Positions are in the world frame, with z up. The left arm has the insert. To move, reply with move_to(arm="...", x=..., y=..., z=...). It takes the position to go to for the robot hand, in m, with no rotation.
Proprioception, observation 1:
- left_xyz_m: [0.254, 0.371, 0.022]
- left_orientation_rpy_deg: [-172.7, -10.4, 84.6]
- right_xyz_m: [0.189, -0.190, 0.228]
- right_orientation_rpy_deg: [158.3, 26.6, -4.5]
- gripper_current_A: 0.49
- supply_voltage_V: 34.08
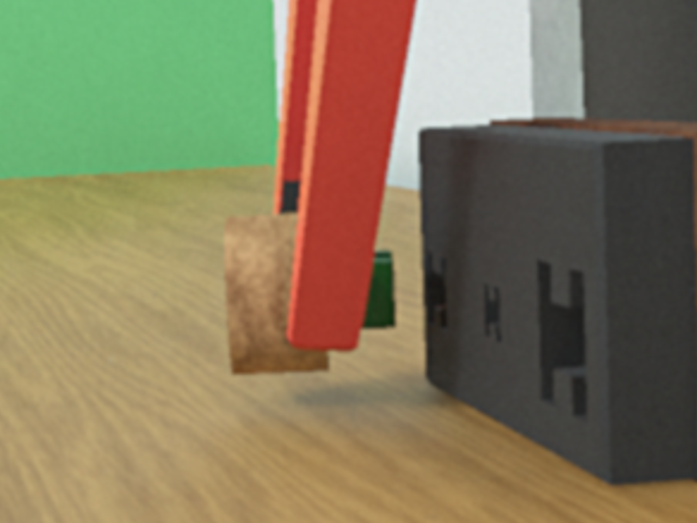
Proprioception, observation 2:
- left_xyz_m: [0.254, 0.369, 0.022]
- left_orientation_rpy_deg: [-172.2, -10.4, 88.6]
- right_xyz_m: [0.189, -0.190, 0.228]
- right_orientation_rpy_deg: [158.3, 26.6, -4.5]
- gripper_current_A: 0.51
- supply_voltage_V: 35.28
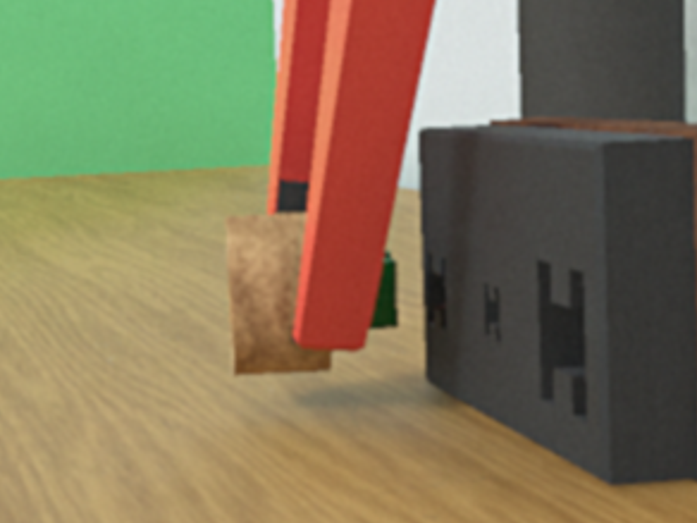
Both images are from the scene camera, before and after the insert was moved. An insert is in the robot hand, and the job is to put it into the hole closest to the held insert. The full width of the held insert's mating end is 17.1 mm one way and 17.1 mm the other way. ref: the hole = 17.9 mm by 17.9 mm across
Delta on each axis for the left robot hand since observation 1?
[0.000, -0.002, 0.000]
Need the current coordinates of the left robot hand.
[0.254, 0.369, 0.022]
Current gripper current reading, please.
0.51 A
